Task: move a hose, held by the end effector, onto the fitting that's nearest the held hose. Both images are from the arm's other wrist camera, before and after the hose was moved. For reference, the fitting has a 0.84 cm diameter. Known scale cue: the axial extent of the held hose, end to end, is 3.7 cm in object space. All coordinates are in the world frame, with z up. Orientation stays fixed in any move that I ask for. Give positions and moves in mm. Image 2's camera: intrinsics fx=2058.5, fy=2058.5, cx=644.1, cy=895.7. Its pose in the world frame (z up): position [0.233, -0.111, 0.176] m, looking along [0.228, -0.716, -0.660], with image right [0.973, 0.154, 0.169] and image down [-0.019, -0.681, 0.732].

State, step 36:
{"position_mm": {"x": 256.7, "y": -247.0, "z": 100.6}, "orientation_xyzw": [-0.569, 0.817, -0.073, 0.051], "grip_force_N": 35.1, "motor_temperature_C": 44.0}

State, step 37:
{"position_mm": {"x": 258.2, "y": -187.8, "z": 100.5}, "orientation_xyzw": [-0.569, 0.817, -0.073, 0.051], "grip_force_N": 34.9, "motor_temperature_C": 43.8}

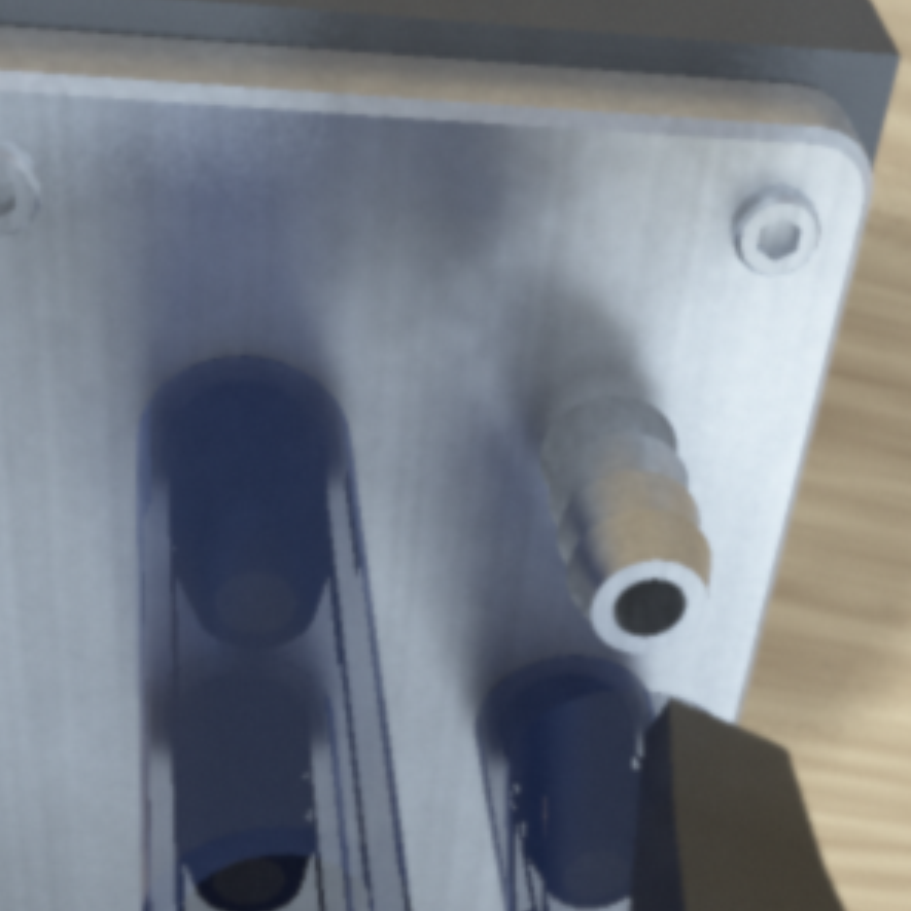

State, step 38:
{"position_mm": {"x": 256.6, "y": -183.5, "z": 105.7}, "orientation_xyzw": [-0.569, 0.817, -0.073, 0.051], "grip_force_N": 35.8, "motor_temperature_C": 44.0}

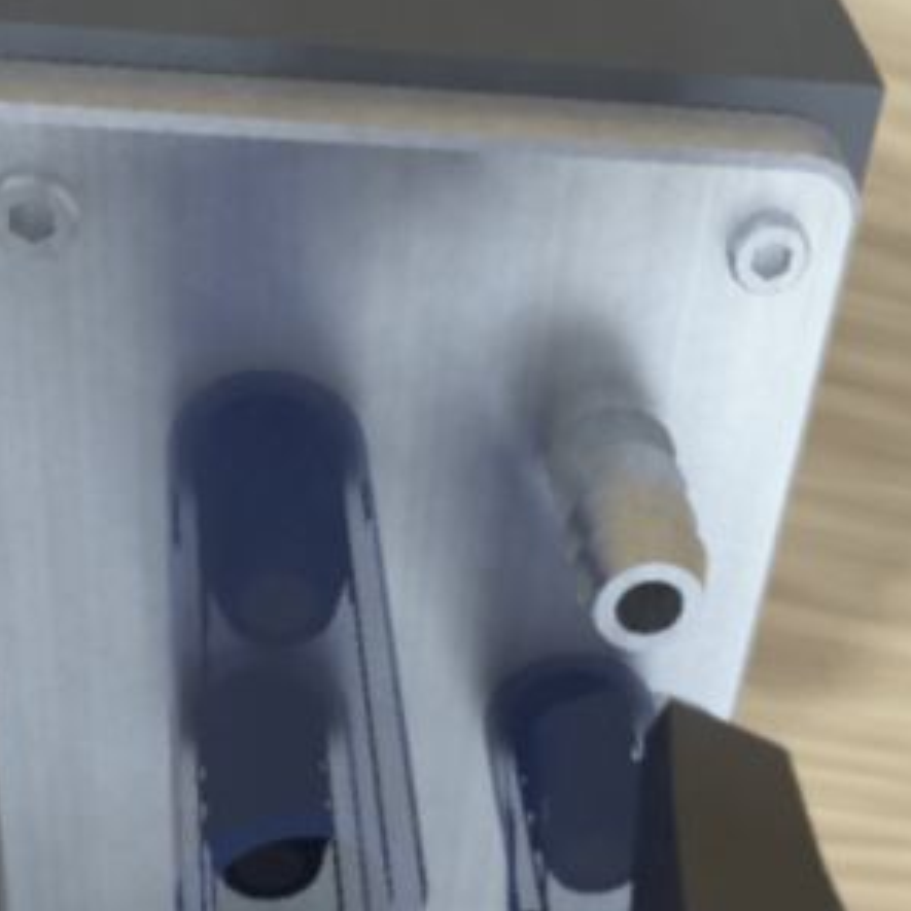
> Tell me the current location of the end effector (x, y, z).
{"x": 256.6, "y": -183.5, "z": 105.7}
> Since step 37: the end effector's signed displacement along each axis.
{"x": -1.6, "y": 4.3, "z": 5.2}
